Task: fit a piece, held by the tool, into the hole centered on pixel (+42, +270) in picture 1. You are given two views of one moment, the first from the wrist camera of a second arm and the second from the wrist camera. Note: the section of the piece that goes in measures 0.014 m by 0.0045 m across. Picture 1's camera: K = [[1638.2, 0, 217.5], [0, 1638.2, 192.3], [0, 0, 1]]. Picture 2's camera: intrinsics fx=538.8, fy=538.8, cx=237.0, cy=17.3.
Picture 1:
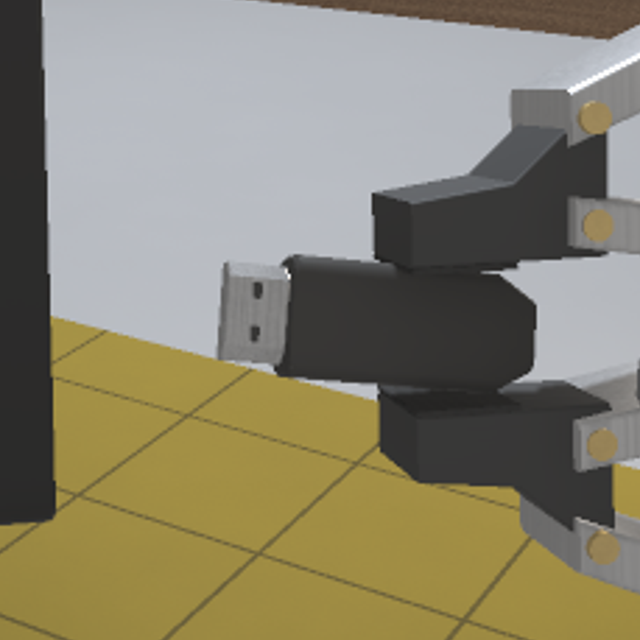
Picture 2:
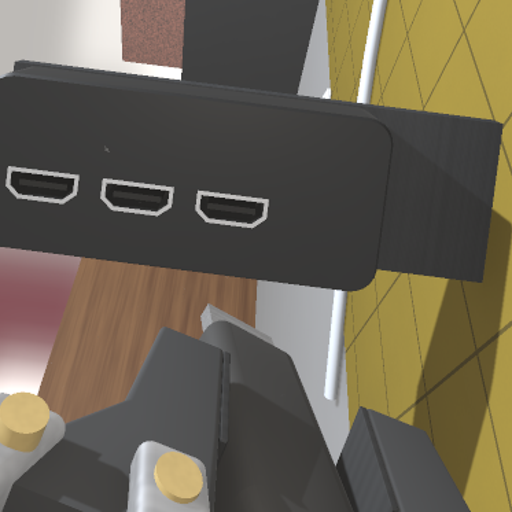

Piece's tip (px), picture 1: (223, 310)
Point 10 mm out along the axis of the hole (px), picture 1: (109, 266)
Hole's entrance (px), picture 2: (231, 210)
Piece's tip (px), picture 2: (233, 330)
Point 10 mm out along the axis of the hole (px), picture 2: (230, 227)
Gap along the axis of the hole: 24.6 mm
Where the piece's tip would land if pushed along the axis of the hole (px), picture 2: (234, 267)
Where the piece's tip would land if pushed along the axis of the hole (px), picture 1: (49, 321)
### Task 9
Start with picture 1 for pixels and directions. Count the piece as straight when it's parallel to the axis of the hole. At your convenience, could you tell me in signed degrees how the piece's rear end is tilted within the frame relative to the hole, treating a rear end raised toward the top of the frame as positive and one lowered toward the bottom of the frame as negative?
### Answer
-8°
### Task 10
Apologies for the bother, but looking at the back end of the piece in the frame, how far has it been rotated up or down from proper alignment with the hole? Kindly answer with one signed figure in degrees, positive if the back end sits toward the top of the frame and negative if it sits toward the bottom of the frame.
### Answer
-8°
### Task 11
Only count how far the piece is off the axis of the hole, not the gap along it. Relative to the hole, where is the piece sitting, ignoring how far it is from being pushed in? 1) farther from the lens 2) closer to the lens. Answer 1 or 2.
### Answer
2
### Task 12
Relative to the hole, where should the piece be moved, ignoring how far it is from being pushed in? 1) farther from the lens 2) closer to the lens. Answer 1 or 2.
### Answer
1
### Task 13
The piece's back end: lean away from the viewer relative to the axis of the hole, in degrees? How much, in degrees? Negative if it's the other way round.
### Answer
4
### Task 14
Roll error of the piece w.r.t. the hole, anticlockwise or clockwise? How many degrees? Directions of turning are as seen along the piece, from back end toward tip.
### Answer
Clockwise, 25 degrees
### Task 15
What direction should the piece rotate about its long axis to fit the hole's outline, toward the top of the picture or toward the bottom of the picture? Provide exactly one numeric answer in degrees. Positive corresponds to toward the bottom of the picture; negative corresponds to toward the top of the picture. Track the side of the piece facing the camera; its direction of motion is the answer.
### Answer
25
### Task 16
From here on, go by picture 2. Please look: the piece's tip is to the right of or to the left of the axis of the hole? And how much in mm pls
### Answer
Right, 1.1 mm
